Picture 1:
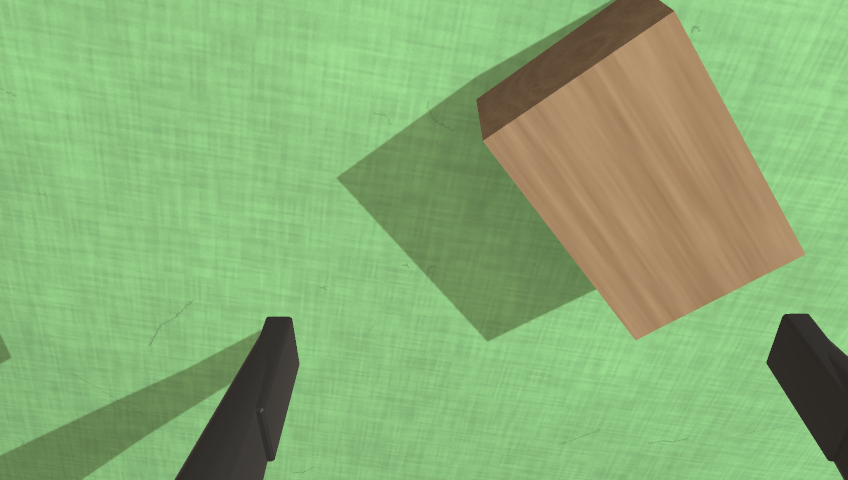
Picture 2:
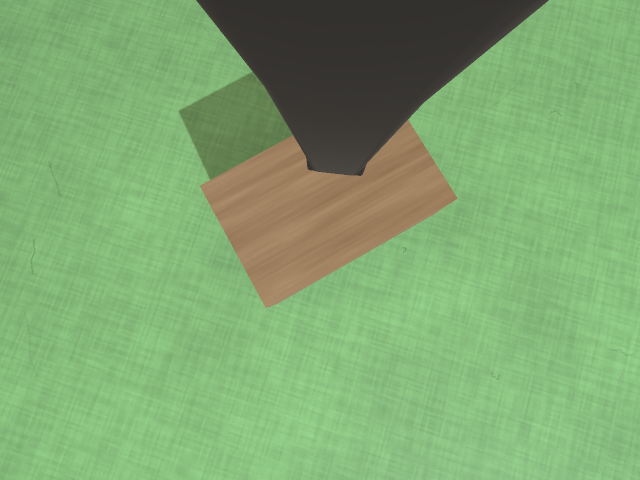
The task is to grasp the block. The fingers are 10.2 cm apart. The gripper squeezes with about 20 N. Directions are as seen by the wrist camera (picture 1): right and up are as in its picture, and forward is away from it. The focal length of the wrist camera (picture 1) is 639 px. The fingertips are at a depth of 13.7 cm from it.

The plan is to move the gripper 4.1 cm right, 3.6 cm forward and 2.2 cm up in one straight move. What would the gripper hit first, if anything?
Nothing
